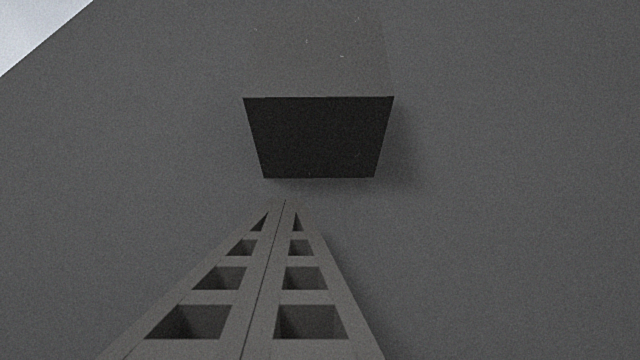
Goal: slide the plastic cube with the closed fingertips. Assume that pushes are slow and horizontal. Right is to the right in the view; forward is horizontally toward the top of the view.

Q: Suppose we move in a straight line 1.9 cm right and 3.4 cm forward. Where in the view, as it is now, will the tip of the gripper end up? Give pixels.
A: (345, 137)

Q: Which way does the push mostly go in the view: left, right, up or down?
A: up

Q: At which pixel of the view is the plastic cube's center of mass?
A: (318, 98)

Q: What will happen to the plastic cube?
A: It slides, and turns counterclockwise by about 15° (seen from above).
